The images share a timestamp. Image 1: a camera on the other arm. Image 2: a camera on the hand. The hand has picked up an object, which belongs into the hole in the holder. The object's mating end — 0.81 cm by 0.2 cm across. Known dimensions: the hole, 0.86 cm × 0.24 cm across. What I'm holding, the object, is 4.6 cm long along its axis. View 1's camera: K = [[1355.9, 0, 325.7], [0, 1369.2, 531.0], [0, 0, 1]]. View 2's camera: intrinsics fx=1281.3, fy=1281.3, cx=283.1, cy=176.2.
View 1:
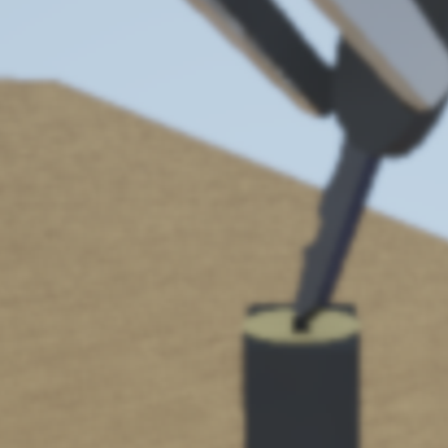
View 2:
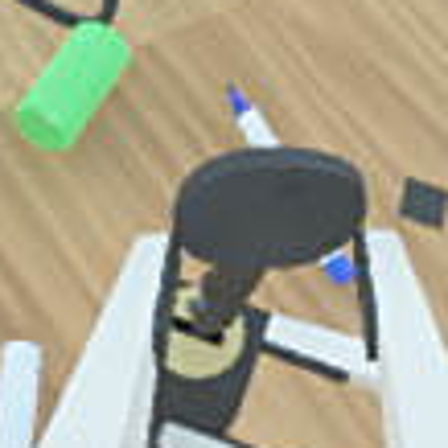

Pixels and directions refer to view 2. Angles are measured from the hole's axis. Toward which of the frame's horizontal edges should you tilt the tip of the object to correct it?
Toward the top edge

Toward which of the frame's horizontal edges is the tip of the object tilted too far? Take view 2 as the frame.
Toward the bottom edge

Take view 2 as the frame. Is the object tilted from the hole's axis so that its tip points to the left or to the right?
left

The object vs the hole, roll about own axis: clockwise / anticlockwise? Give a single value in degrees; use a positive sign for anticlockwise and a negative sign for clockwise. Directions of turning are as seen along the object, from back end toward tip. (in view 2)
20.7

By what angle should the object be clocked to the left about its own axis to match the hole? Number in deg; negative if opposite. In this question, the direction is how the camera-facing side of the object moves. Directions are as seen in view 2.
20.7
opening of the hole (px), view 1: (301, 325)
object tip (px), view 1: (301, 314)
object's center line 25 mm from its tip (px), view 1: (374, 110)
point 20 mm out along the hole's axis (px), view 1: (299, 151)
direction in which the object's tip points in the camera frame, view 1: [-0.33, 0.82, 0.46]
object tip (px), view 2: (199, 329)
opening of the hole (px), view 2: (197, 331)
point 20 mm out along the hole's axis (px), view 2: (209, 301)
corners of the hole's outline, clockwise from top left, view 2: (174, 314), (226, 333), (221, 348), (168, 329)
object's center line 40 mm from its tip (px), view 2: (286, 183)
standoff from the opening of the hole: 1 mm
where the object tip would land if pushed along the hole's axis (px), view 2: (198, 331)
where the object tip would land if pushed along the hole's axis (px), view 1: (301, 325)
